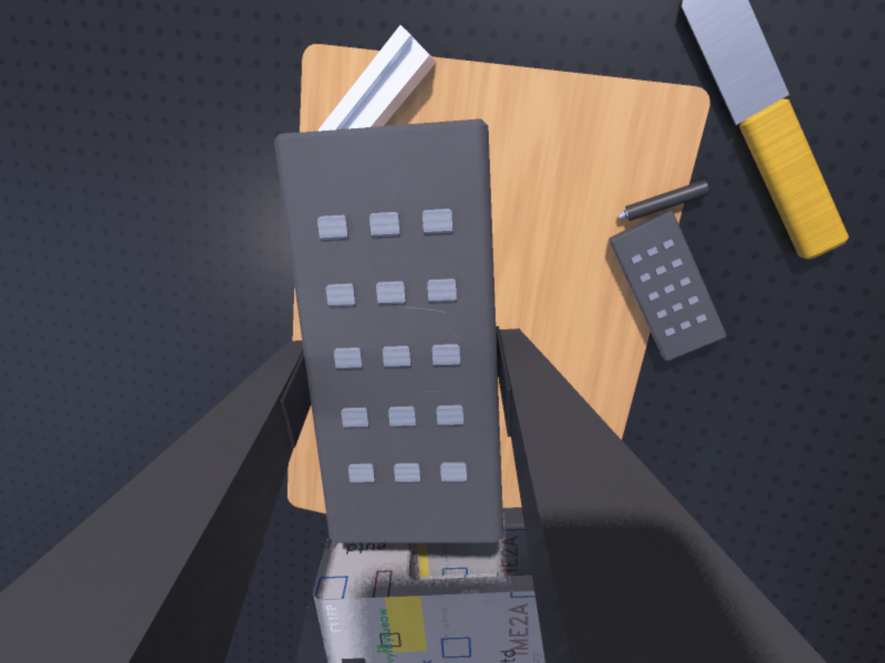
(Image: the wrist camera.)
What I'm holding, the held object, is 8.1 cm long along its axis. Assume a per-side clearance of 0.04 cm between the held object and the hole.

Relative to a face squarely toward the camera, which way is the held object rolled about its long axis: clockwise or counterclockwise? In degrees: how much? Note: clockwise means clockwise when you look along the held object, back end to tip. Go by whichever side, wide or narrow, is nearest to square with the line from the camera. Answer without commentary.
11 deg clockwise

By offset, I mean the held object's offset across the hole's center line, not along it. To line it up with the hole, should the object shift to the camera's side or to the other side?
the other side

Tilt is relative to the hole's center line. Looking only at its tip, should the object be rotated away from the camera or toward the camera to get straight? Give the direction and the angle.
Away from the camera, 7°

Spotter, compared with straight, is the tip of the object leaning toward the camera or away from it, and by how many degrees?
Toward the camera, 7°

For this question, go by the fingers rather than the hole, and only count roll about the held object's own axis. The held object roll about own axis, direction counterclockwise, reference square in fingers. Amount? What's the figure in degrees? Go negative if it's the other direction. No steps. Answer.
-4

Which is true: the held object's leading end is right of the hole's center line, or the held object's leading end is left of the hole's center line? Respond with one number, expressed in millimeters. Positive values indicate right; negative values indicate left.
-15.9

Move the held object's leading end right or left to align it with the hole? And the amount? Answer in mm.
15.9 mm right

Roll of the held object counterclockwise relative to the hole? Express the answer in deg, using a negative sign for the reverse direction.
-4

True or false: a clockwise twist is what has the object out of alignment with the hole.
True

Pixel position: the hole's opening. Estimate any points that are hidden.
(492, 549)

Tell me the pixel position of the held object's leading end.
(418, 525)

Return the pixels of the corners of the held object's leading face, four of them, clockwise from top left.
(348, 510), (498, 509), (498, 542), (333, 542)

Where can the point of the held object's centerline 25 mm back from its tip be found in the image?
(409, 420)

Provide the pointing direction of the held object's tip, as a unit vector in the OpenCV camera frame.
[0.06, 0.96, 0.28]

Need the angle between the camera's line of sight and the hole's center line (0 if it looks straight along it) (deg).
46

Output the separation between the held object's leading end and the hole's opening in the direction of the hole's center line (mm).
9.2

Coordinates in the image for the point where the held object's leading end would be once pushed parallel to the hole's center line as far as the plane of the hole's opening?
(422, 557)

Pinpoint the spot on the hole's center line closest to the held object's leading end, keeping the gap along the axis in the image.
(491, 517)

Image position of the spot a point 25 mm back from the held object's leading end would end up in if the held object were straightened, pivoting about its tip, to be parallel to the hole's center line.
(408, 427)
